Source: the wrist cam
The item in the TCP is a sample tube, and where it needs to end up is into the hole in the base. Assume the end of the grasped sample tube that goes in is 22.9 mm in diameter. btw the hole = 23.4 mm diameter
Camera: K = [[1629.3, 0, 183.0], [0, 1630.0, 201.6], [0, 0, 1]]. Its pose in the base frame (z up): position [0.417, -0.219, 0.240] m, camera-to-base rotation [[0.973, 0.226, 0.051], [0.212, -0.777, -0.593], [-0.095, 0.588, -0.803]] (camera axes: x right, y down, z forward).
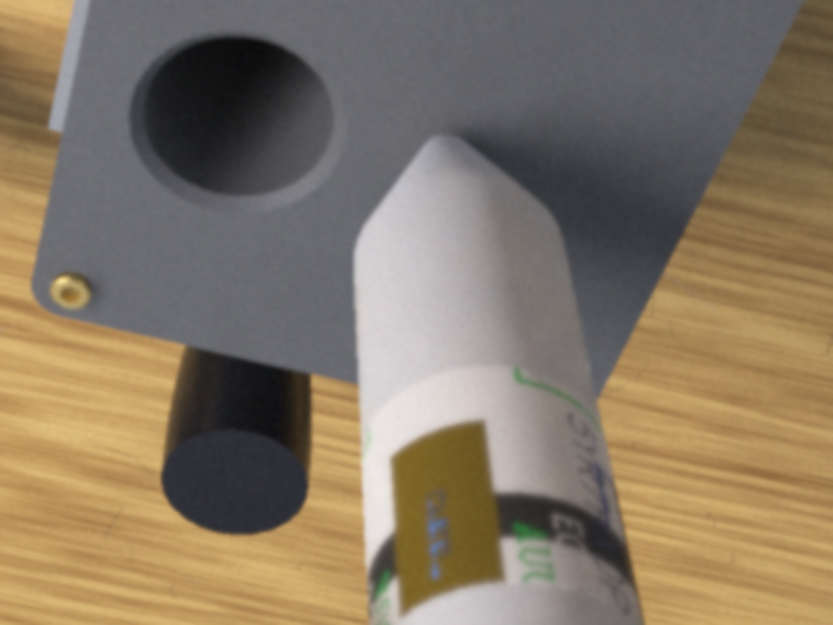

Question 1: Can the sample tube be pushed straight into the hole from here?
No. Tilt the sample tube's back end 2.1 deg left, pivoting on its tip. Shift the sample tube 25 mm left and 2 mm toward the camera. Then slide it straight in.
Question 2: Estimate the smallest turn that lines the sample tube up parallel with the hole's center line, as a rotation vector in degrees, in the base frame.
[0, -2, 0]
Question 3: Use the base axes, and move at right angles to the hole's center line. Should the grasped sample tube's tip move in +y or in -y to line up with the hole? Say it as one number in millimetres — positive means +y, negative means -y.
-4
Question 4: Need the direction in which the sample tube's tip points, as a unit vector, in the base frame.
[-0.04, -0.01, -1.00]
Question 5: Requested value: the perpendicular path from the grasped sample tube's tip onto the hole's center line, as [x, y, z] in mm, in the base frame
[-25.0, -3.8, 0.0]
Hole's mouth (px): [237, 125]
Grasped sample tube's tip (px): [445, 154]
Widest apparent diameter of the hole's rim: 192 px
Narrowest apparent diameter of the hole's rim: 160 px
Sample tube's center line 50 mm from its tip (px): [482, 451]
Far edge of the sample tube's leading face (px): [443, 173]
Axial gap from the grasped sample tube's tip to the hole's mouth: 1 mm
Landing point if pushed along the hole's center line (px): [444, 147]
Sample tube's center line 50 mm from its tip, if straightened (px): [463, 449]
